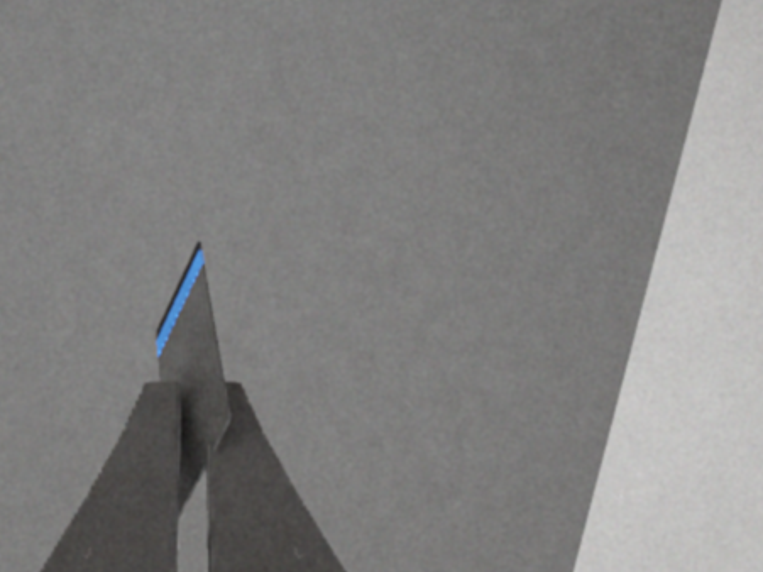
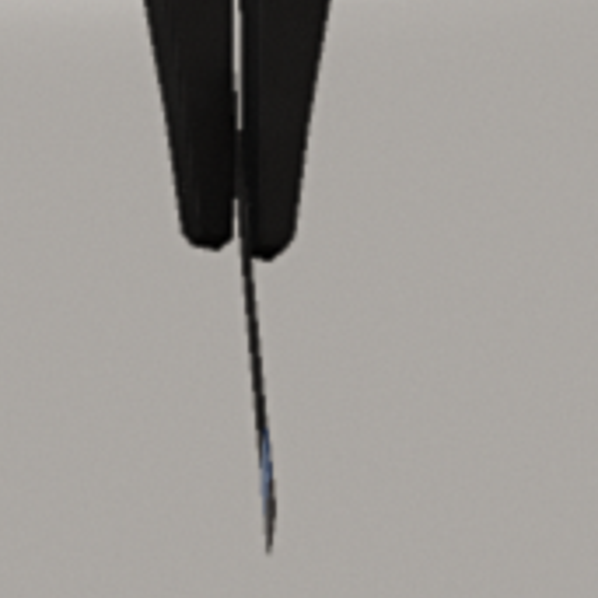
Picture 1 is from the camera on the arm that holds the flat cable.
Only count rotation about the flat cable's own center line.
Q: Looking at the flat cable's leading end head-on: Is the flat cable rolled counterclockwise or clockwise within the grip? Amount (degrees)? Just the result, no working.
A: Counterclockwise, 24°
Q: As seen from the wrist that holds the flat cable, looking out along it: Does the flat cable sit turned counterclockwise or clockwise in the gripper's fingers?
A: Clockwise
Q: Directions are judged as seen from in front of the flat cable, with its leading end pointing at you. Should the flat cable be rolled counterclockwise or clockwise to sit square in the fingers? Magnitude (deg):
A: Clockwise, 24°
